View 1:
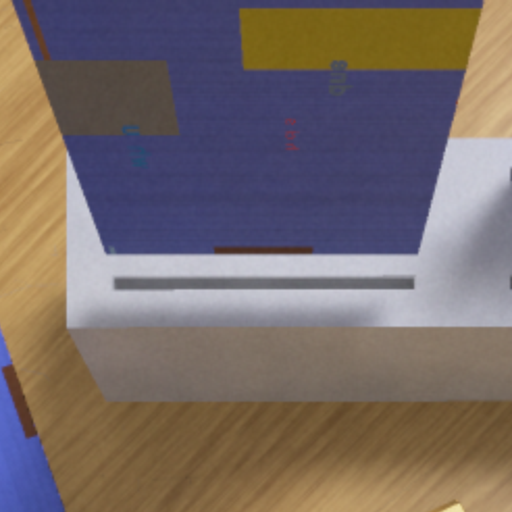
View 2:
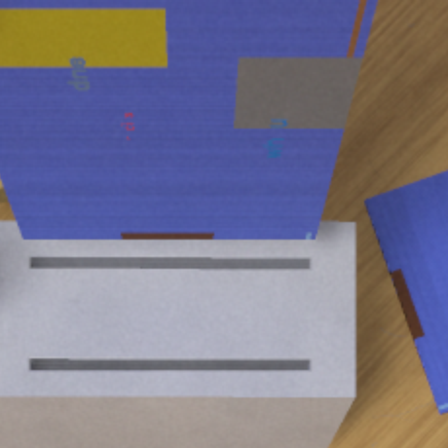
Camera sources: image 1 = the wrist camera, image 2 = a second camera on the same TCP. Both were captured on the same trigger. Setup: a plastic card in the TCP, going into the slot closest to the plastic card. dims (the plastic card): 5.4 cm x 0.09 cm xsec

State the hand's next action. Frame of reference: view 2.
It's lined up and straight, so slide it straight in.
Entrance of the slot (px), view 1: [263, 283]
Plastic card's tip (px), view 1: [262, 252]
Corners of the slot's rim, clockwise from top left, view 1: [114, 277], [412, 276], [412, 288], [114, 289]
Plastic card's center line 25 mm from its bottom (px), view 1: [257, 168]
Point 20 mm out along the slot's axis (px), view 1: [259, 226]
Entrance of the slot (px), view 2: [170, 262]
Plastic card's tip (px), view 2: [169, 237]
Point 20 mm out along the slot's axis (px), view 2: [168, 208]
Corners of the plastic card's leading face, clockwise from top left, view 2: [30, 234], [307, 234], [307, 239], [30, 239]
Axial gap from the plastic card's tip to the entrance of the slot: 10.6 mm
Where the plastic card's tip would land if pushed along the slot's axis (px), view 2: [170, 264]
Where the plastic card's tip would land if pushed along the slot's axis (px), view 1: [263, 281]
